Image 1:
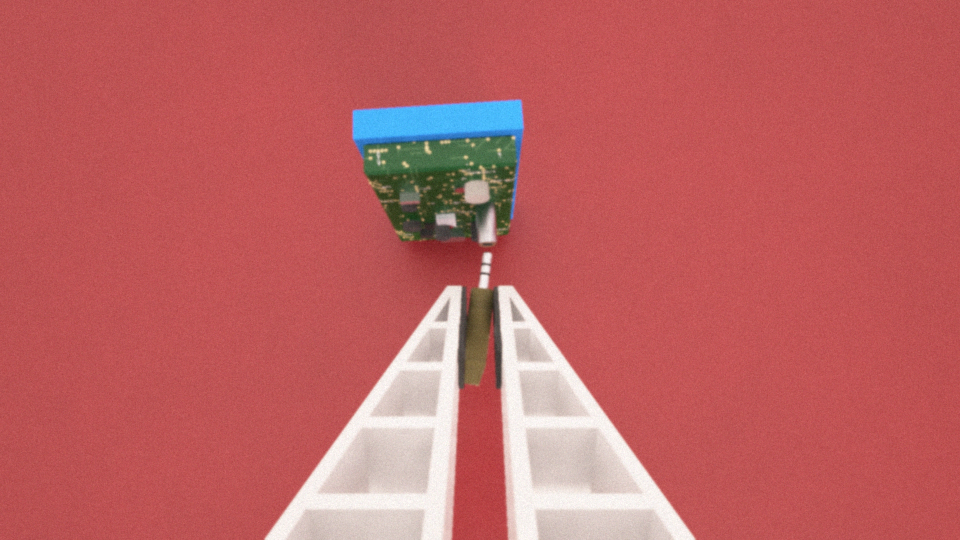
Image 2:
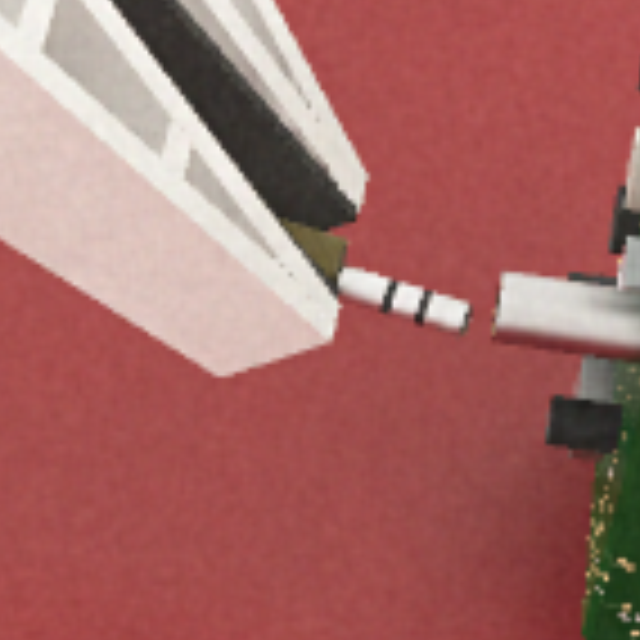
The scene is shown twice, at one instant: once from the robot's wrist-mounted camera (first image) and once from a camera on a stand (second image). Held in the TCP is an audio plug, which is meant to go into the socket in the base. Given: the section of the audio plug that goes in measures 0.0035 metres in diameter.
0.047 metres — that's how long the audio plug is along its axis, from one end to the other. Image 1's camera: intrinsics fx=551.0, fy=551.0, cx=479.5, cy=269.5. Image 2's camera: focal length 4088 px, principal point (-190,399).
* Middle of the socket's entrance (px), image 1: (487,244)
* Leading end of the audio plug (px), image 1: (487,253)
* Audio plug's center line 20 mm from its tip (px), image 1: (480,306)
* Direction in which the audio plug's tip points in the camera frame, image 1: [0.13, -0.96, 0.26]
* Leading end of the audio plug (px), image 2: (469,321)
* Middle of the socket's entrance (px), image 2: (497,306)
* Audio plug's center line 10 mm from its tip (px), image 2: (373,292)
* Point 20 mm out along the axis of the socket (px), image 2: (296,276)
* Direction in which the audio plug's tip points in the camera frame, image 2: [0.93, 0.30, -0.21]
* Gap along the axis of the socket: 2 mm
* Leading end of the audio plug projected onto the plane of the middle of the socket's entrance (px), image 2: (492,325)
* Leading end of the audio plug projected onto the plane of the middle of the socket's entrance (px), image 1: (487,246)

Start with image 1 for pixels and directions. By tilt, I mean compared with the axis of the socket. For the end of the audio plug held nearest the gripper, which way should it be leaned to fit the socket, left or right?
right

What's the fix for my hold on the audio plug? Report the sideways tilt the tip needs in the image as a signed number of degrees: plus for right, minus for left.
-11°

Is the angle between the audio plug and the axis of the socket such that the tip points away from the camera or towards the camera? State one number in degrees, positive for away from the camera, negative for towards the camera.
1

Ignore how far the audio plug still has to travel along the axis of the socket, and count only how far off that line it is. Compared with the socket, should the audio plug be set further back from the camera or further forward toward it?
Further forward

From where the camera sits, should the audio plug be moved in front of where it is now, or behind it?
in front

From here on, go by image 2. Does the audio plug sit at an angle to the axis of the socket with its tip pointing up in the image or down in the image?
Down

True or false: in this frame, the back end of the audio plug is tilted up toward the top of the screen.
True
